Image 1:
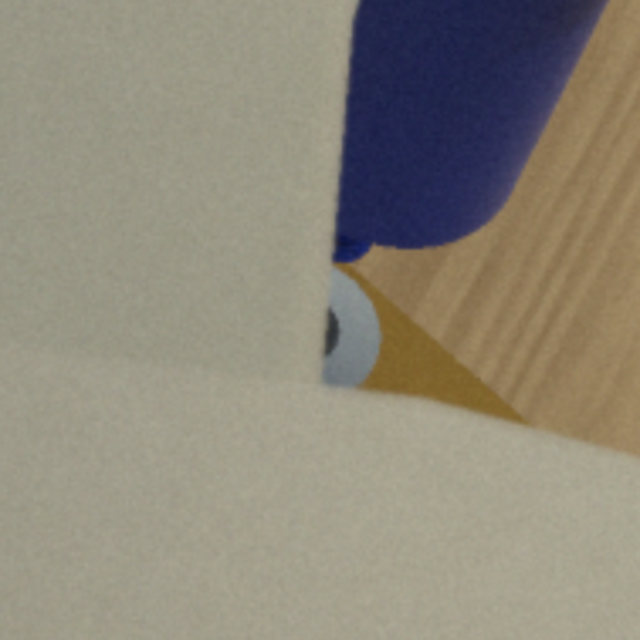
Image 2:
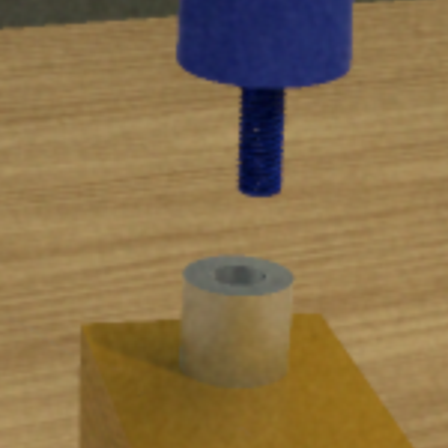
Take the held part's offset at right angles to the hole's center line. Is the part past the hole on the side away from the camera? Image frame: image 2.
Yes
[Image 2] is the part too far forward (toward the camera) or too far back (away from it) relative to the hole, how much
too far back, 1.7 mm
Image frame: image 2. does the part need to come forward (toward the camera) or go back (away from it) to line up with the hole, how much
forward, 1.7 mm
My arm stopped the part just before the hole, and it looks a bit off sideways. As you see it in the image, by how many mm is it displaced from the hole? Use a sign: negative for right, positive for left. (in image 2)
-2.1 mm
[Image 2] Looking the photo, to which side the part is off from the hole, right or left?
Right
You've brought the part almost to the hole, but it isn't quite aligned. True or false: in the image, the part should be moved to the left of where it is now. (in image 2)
True
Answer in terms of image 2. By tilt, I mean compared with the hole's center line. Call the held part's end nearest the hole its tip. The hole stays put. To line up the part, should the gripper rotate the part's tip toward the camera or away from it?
Rotate the tip 2.5° toward the camera.
